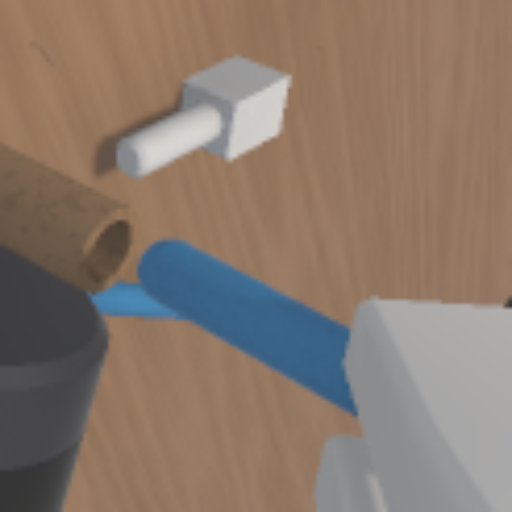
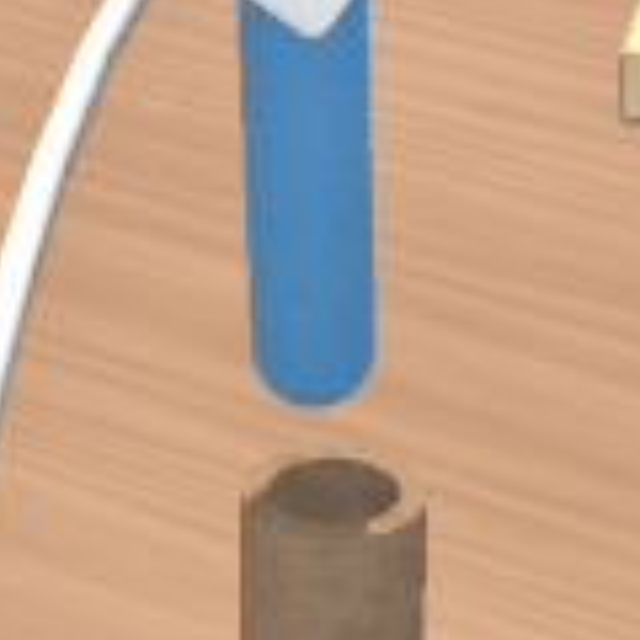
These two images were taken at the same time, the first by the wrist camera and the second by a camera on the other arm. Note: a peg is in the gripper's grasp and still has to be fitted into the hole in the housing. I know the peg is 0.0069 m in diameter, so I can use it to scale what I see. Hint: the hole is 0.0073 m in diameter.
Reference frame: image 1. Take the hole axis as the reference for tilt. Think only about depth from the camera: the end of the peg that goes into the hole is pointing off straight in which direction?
Away from the camera
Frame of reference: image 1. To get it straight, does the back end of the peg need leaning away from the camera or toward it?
Away from the camera
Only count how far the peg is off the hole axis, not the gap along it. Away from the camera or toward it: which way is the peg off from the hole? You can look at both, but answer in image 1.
toward
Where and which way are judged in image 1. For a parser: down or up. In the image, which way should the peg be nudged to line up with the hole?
down
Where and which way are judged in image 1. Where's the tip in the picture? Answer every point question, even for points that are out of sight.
(145, 258)
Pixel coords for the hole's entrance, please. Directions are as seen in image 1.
(110, 251)
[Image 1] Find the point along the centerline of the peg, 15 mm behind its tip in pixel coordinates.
(264, 323)
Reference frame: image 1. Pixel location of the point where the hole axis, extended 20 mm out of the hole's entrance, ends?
(267, 335)
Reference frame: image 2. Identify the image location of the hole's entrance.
(333, 491)
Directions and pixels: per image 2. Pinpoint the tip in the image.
(315, 400)
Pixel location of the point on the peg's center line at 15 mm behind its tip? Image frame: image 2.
(307, 151)
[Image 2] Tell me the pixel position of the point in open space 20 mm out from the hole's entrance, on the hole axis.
(339, 158)
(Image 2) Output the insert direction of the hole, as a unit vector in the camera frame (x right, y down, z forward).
[-0.01, 0.92, 0.39]
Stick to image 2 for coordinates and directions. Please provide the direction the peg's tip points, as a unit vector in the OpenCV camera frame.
[0.03, 0.92, 0.40]
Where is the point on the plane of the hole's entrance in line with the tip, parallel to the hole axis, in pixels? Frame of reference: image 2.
(314, 478)
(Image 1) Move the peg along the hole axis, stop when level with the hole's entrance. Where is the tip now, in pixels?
(109, 239)
